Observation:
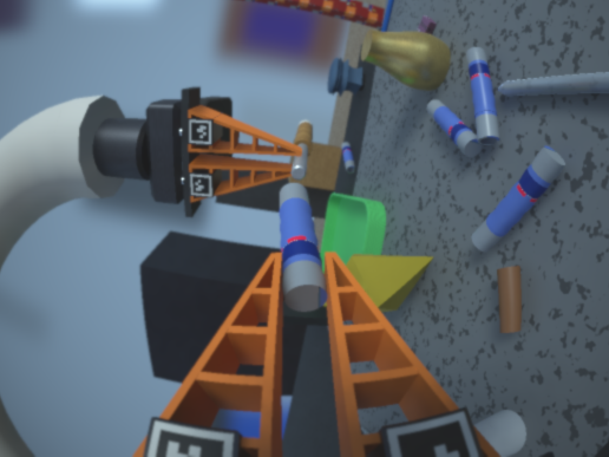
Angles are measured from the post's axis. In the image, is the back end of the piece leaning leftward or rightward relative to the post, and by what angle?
Rightward, 8°
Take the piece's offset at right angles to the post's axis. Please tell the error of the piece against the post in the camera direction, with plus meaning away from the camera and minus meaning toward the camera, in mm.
-3.0 mm
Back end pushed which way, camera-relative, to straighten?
Toward the camera.
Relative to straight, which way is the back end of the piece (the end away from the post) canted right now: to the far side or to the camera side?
Far side
